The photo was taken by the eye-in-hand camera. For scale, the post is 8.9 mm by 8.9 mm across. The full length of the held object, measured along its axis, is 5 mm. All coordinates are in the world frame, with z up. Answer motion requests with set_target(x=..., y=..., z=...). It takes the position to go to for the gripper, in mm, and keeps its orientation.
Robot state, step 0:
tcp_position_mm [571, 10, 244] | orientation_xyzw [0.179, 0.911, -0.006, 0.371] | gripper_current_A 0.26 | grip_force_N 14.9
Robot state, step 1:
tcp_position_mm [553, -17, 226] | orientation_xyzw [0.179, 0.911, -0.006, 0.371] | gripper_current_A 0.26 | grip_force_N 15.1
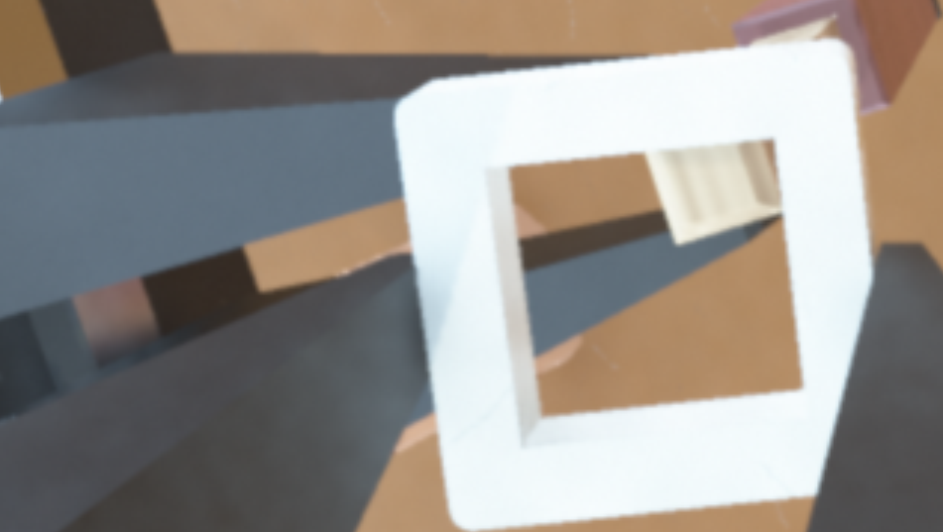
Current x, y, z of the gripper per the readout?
[553, -17, 226]
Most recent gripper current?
0.26 A
